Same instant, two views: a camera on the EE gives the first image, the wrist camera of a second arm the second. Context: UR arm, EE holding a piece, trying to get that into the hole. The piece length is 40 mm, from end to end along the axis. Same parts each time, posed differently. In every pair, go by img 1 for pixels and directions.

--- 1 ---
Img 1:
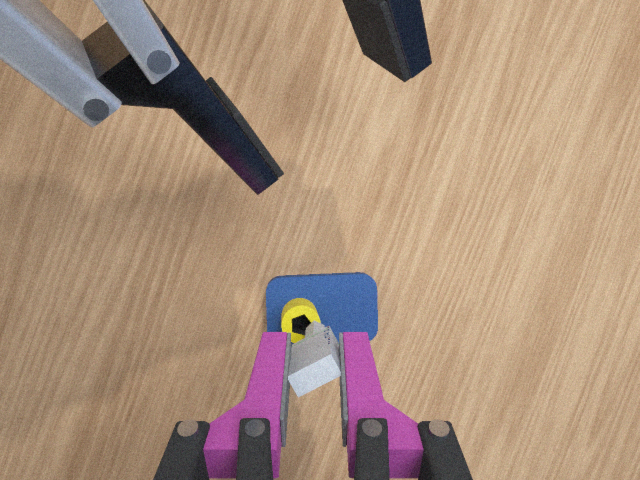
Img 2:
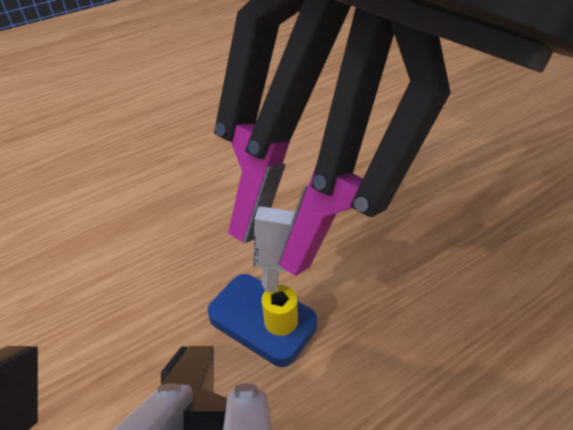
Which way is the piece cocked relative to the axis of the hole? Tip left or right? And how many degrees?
4.8° right
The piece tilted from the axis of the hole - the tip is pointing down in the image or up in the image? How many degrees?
3.8° up
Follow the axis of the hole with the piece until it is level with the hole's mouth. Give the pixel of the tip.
[315, 327]
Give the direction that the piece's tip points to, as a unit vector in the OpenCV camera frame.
[0.00, -0.12, 0.99]

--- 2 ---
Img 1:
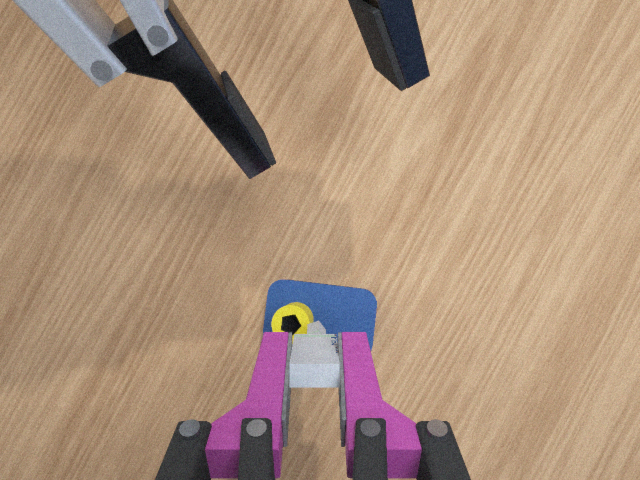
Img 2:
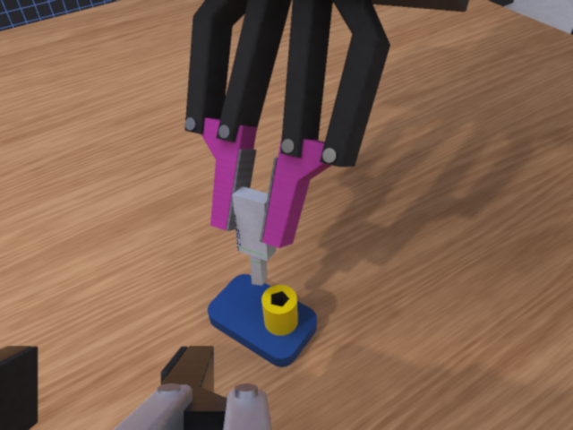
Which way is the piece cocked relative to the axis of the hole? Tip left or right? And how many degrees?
4.5° left
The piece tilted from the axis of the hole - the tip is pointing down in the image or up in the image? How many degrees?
10.4° up
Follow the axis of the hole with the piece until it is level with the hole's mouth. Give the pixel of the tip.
[317, 327]
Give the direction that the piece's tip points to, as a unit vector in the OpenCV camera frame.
[0.00, -0.12, 0.99]

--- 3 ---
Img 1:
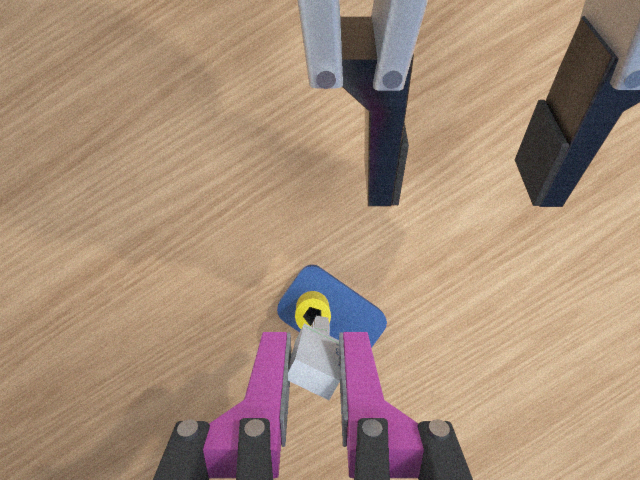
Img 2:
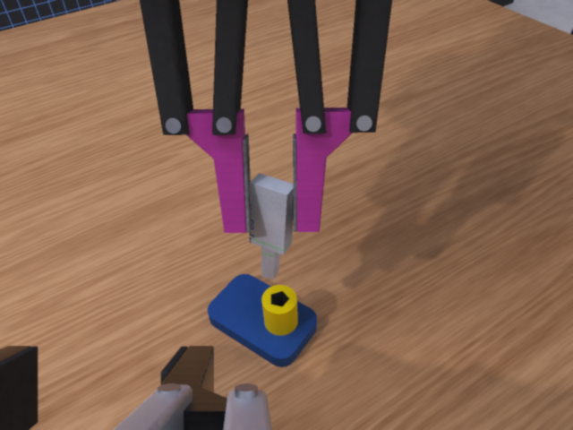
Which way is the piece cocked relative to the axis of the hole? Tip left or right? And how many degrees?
5.0° right
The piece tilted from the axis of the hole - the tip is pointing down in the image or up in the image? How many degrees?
6.7° up
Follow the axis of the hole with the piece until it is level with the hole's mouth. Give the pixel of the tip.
[319, 310]
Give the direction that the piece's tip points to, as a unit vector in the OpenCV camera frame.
[0.06, -0.20, 0.98]
